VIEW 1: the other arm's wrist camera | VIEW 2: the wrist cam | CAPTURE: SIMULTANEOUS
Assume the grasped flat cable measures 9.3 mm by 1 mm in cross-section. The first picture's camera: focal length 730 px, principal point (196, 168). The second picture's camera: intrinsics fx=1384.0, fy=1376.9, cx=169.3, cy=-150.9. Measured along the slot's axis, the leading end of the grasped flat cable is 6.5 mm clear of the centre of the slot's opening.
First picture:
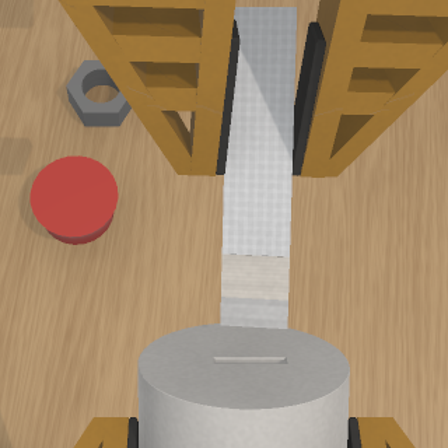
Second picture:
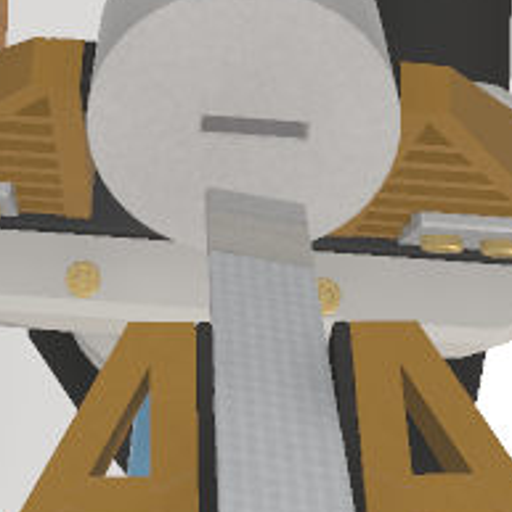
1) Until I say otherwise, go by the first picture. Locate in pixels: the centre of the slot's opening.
(250, 360)

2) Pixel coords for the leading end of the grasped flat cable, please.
(254, 326)

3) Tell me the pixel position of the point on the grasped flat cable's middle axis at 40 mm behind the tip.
(261, 35)

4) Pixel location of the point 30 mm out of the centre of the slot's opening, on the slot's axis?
(252, 154)

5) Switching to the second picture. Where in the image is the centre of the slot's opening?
(254, 128)

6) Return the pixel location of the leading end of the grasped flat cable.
(254, 199)

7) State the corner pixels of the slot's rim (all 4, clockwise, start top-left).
(202, 116), (307, 124), (305, 140), (201, 132)

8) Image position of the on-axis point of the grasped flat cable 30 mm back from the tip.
(277, 421)

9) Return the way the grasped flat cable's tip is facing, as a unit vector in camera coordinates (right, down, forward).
[0.00, -0.30, 0.95]

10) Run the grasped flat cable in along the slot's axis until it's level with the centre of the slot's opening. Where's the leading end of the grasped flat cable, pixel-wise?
(252, 159)

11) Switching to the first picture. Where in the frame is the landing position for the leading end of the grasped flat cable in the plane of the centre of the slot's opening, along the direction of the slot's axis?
(253, 370)

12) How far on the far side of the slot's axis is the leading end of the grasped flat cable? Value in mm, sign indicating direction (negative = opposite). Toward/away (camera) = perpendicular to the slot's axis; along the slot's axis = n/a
-4

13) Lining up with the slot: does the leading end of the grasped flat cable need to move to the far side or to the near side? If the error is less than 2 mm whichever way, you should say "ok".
Far side

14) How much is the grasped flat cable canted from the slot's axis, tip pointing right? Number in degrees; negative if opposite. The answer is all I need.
-1

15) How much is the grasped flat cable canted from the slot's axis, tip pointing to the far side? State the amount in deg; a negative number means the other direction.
-5

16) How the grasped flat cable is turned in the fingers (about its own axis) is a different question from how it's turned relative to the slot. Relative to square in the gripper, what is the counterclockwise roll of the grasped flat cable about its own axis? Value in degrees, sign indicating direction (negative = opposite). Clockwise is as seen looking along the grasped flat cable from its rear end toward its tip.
-12

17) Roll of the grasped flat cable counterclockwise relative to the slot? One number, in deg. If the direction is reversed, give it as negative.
-8
